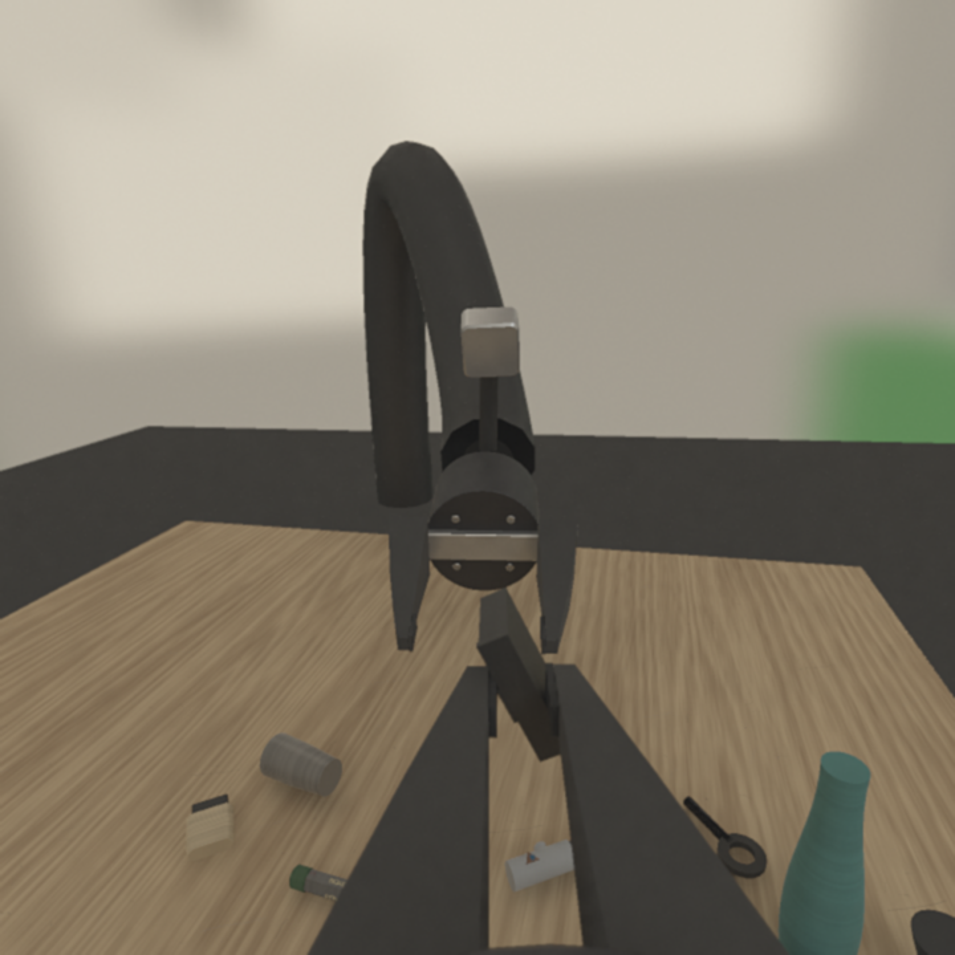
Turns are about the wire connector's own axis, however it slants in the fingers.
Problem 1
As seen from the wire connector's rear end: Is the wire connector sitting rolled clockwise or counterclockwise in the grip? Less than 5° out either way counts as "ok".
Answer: counterclockwise

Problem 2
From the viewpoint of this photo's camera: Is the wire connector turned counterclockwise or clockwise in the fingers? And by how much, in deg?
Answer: 23.4° counterclockwise

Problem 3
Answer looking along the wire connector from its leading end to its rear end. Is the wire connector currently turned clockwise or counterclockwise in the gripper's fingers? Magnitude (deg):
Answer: 23.4° clockwise

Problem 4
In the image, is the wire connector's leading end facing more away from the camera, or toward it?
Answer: away
